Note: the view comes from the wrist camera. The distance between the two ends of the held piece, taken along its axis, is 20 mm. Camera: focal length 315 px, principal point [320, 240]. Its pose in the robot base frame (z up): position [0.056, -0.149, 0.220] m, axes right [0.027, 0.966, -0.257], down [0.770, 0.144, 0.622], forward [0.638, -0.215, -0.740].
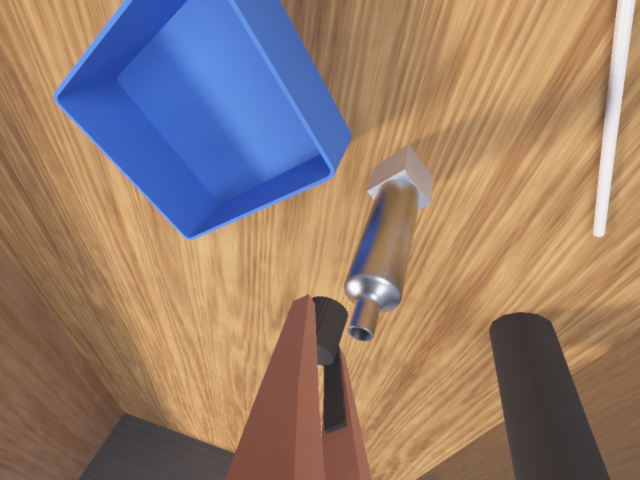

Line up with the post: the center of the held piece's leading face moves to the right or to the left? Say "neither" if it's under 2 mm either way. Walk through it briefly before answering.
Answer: Leading end at [328, 309], post at [360, 334]
Gap along the axis ≈ 2.1 mm
Pushed straight on, it lands at [329, 305]
Its miss has a component of 38.1 px to the left
Scale that way ≈ 2.41 px/mm
Offset = 38.1 / 2.41 = 15.8 mm
Answer: right

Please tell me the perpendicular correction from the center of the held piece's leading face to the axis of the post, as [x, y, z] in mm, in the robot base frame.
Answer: [15.5, 13.5, 0.0]

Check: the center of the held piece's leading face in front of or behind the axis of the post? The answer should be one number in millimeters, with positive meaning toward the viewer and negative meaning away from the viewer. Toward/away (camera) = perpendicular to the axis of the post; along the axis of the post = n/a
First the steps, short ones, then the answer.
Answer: Leading end at [328, 309], post at [360, 334]
Gap along the axis ≈ 2.1 mm
Pushed straight on, it lands at [329, 305]
Its miss has a component of 16.5 px toward the viewer
Scale that way ≈ 1.26 px/mm
Offset = 16.5 / 1.26 = 13.1 mm
Answer: 13.1

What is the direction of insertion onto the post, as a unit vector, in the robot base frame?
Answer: [-0.07, 0.07, -1.00]

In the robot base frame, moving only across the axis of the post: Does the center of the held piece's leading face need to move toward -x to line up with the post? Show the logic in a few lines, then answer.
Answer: Move to the right ≈ 15.8 mm, along [0.16, 0.98, 0.06]
Move away from the viewer ≈ 13.1 mm, along [0.98, -0.16, -0.08]
x: 15.8 × 0.16 + 13.1 × 0.98 = 15.4 mm
Answer: no

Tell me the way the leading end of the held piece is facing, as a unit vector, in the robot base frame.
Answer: [-0.07, 0.07, -1.00]

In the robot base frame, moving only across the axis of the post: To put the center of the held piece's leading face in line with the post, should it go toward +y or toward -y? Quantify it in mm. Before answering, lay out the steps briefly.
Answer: Move to the right ≈ 15.8 mm, along [0.16, 0.98, 0.06]
Move away from the viewer ≈ 13.1 mm, along [0.98, -0.16, -0.08]
y: 15.8 × 0.98 + 13.1 × -0.16 = 13.4 mm
Answer: +y, 13.4 mm
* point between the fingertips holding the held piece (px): [319, 327]
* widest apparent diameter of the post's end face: 27 px
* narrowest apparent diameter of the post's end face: 14 px
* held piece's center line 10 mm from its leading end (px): [320, 330]
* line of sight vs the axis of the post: 60 degrees
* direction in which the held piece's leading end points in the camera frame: [0.33, -0.66, 0.68]
